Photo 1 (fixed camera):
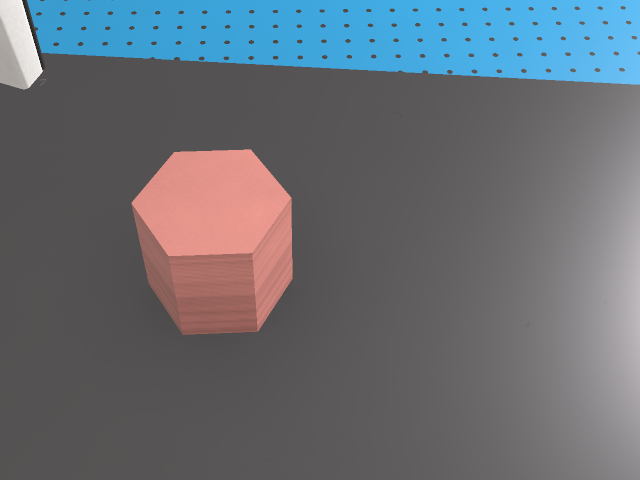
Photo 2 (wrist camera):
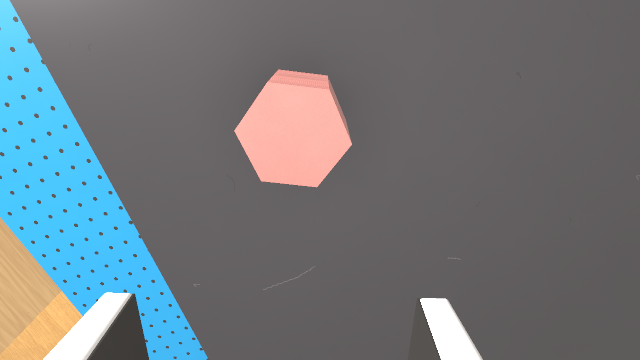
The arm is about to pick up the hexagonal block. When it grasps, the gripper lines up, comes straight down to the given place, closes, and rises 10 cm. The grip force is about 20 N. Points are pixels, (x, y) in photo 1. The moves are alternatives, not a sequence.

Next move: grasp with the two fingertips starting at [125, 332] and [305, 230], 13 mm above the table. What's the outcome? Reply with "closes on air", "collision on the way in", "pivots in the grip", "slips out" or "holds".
holds

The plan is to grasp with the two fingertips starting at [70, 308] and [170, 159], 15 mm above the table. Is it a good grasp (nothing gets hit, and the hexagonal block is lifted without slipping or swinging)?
No

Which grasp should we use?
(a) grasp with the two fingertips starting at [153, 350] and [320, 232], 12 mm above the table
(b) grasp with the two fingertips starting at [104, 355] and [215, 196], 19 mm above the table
(a)

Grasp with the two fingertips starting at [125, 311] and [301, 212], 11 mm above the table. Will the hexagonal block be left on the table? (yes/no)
no

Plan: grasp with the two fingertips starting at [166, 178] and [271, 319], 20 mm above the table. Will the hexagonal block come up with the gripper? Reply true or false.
true

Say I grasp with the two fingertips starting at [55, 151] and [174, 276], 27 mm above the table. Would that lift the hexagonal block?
No
